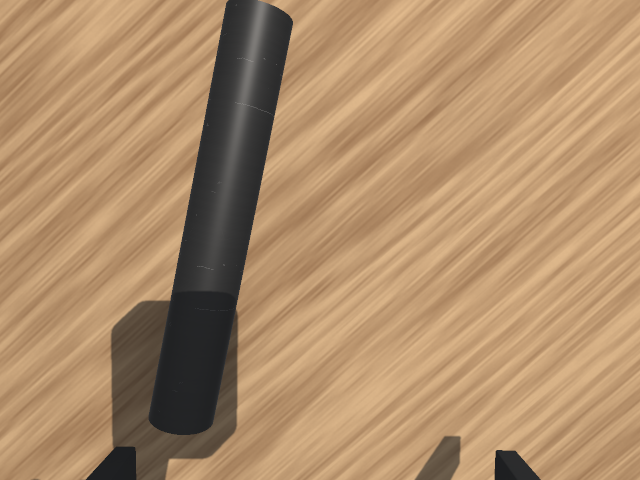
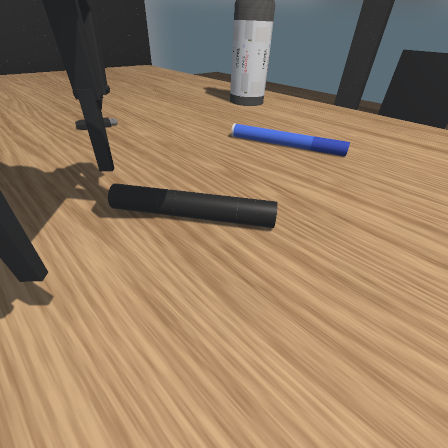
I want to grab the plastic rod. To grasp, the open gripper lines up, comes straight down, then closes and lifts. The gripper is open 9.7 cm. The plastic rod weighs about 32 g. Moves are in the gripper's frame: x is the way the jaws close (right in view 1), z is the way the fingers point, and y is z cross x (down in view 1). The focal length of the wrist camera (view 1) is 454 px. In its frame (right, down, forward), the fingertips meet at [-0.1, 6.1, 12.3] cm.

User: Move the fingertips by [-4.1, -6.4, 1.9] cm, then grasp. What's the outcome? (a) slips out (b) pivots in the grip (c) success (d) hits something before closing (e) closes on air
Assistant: c

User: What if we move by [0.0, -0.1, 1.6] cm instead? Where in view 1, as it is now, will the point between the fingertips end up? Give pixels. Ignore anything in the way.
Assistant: [317, 431]

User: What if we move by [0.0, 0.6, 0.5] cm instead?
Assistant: [315, 473]
